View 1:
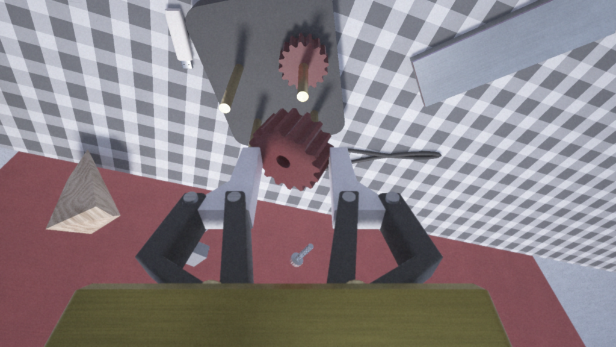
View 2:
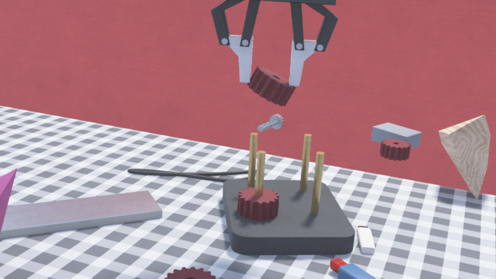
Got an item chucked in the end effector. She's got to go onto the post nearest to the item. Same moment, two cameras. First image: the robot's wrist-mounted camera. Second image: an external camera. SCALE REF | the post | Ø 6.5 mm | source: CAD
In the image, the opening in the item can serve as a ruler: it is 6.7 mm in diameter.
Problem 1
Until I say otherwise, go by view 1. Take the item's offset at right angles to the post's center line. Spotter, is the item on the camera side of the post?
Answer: Yes

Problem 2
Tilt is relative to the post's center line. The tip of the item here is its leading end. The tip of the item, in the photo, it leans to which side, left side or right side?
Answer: right

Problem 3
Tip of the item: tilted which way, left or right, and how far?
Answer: 25.6° to the right

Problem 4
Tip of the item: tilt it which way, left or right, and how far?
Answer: 25.6° to the left
